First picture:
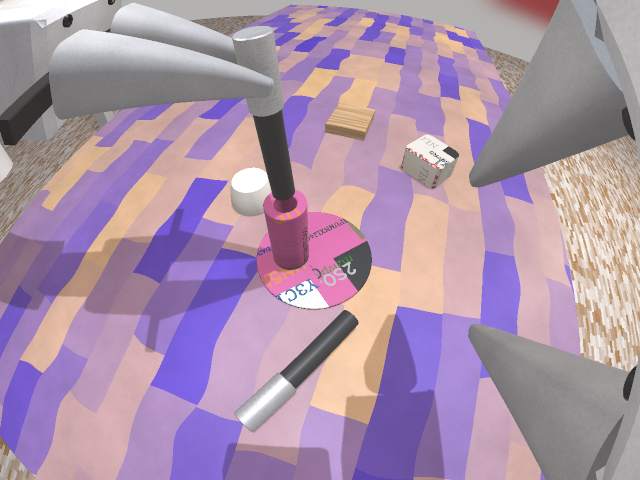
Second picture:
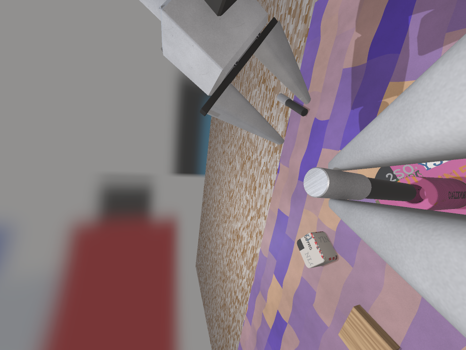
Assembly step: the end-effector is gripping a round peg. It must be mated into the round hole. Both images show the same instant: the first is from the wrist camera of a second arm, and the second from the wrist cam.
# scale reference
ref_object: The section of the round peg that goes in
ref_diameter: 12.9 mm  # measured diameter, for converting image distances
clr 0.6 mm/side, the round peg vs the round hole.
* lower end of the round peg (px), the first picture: (283, 191)
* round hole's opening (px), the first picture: (285, 203)
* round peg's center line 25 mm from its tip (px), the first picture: (276, 158)
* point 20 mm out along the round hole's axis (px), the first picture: (282, 177)
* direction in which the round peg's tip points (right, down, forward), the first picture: [0.05, 0.54, 0.84]
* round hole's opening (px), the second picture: (412, 193)
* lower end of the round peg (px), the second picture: (404, 192)
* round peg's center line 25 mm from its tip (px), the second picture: (385, 190)
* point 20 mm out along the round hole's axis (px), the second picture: (396, 193)
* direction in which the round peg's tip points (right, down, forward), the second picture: [0.90, 0.10, 0.42]
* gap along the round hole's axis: 10.4 mm
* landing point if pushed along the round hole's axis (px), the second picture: (412, 192)
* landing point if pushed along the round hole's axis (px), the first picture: (285, 204)

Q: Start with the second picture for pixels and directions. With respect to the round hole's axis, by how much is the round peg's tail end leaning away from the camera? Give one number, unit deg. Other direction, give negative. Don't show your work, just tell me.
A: -4

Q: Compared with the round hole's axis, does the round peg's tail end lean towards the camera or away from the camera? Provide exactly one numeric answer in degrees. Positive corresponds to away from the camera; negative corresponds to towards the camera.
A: -4

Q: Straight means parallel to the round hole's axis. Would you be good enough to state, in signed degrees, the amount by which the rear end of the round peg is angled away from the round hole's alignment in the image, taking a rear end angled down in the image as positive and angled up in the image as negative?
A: -3°
